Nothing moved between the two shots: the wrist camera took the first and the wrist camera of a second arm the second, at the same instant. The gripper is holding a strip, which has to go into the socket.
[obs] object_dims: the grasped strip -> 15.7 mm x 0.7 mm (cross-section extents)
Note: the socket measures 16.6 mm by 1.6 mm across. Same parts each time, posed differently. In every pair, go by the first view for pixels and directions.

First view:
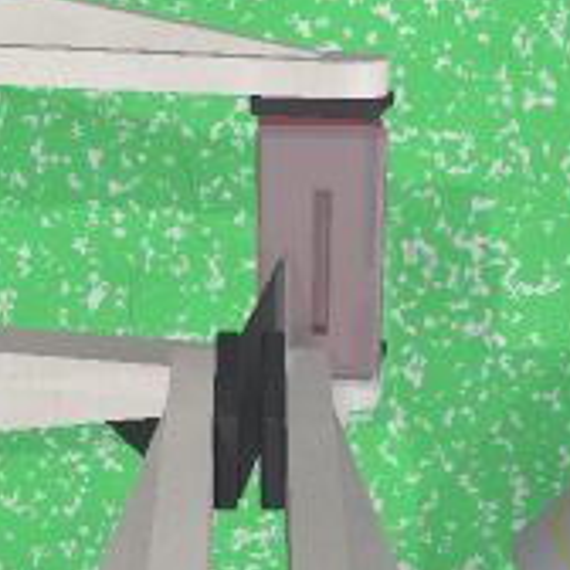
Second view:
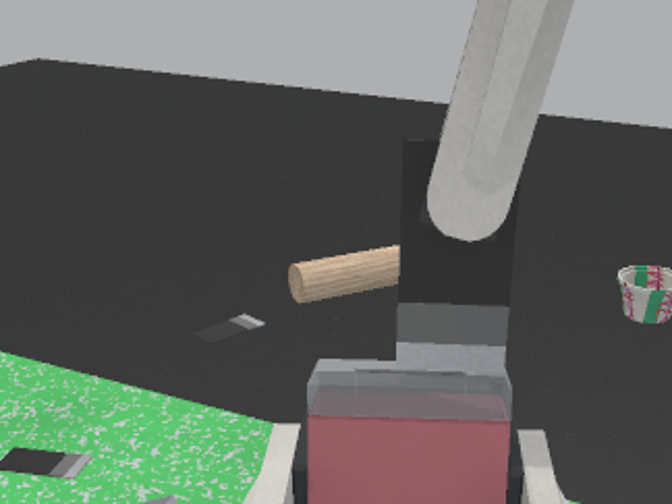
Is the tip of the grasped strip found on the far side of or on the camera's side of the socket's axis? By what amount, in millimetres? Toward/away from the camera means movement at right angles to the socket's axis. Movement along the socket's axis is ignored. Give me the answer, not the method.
Far side, 5 mm
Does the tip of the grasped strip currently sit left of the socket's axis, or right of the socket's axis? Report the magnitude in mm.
Left, 4 mm
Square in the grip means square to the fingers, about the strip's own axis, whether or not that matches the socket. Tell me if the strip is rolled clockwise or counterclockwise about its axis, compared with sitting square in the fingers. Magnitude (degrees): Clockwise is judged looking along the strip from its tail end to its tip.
0°
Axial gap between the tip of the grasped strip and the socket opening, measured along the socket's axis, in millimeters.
2 mm

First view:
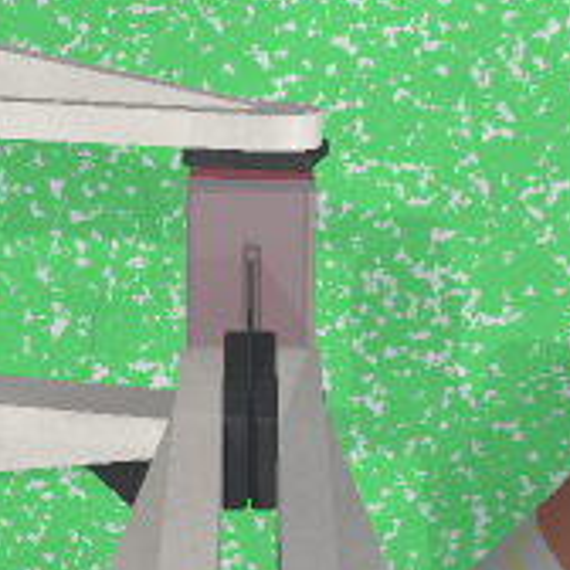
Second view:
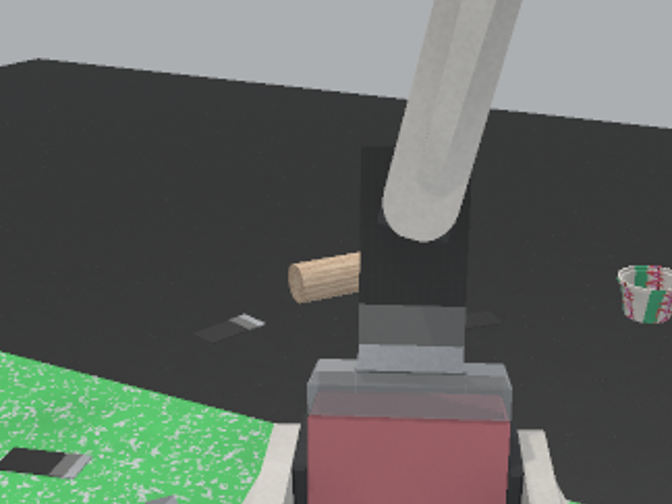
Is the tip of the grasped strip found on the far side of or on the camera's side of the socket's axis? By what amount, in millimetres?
0 mm
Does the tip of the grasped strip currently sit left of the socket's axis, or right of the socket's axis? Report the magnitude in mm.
0 mm
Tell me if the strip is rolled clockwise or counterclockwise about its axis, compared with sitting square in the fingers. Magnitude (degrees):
0°
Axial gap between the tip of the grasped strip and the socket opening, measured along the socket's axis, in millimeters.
0 mm

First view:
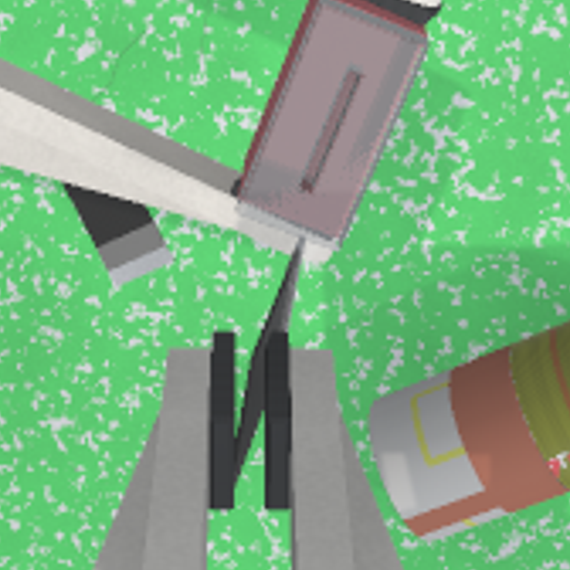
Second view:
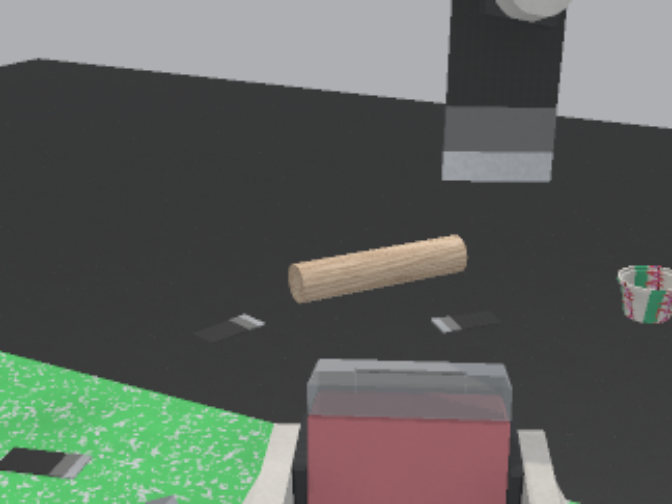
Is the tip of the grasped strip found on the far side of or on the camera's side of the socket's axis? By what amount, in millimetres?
Far side, 11 mm
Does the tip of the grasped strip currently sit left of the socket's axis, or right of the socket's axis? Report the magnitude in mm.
Left, 4 mm
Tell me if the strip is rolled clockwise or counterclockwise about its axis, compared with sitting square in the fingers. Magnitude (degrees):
Clockwise, 9°
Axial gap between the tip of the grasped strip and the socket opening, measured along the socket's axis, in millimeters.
28 mm

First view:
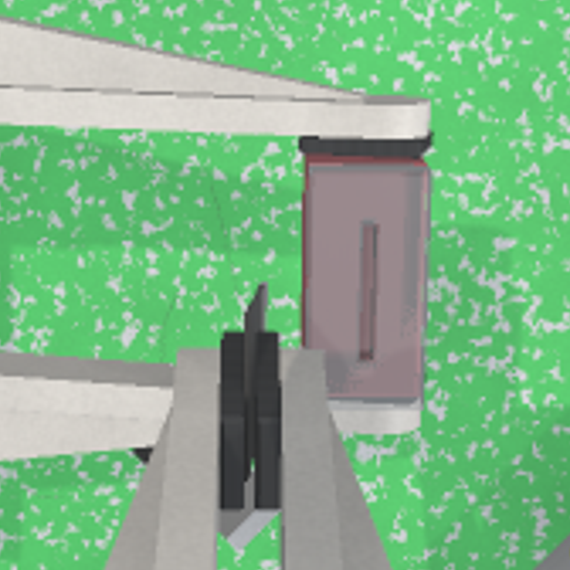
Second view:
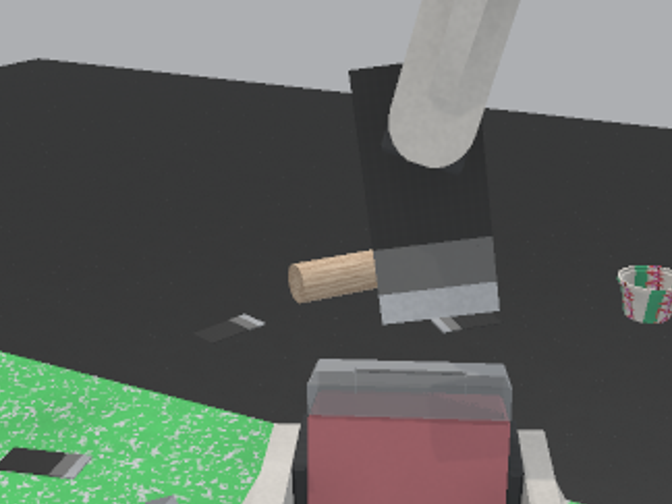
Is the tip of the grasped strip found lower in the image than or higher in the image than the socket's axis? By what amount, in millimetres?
Lower, 4 mm
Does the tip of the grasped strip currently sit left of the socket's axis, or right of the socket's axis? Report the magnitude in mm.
Left, 13 mm
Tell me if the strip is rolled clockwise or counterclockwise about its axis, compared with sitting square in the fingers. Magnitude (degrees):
0°
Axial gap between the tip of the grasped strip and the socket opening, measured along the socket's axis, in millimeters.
11 mm

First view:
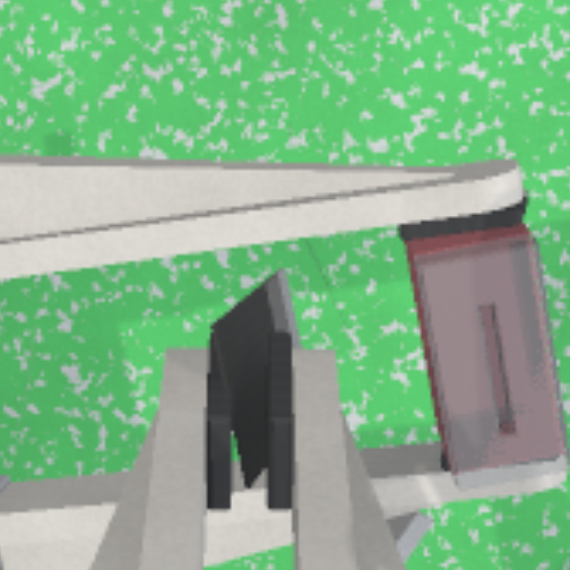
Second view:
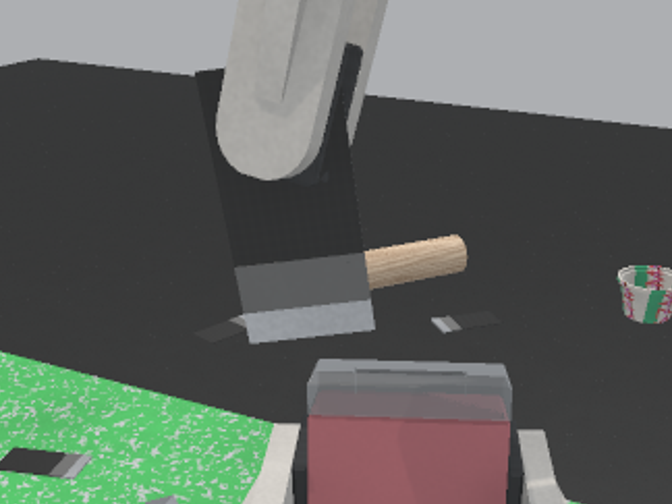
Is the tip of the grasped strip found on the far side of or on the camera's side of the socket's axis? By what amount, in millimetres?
Camera's side, 14 mm
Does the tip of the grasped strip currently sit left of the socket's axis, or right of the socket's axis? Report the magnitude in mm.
Left, 21 mm
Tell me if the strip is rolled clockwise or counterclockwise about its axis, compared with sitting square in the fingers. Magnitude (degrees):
Counterclockwise, 13°
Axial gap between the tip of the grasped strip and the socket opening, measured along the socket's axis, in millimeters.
10 mm
